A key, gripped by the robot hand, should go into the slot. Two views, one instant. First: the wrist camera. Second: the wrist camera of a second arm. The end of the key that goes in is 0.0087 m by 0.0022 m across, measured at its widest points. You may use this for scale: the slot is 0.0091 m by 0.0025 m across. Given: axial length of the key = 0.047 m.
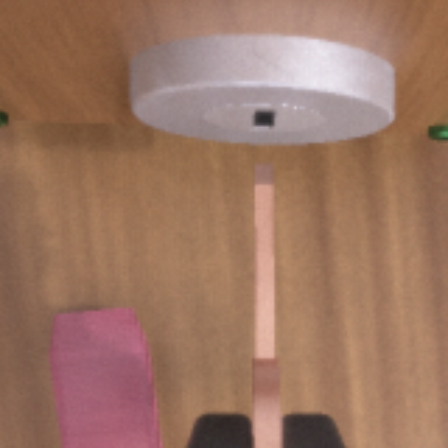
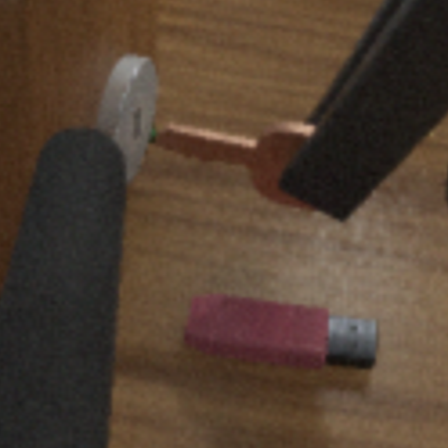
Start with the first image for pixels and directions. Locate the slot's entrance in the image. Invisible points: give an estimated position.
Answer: (264, 118)

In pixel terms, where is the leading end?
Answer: (263, 165)

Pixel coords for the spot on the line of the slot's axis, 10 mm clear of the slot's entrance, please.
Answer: (264, 203)

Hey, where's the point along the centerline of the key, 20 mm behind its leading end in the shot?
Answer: (264, 328)

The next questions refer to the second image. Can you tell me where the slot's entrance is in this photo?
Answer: (137, 123)

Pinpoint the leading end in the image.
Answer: (157, 137)

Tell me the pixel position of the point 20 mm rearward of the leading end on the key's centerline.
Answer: (238, 155)

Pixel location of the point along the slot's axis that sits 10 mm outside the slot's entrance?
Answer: (177, 132)

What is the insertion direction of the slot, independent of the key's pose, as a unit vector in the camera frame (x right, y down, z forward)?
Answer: [-0.95, -0.18, 0.24]

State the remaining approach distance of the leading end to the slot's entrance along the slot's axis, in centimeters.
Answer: 0.51 cm

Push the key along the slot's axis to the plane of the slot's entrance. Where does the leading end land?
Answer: (137, 133)

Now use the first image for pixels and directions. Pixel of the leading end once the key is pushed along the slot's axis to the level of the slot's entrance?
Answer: (262, 123)

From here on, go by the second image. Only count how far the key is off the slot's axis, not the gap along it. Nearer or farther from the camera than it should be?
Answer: farther
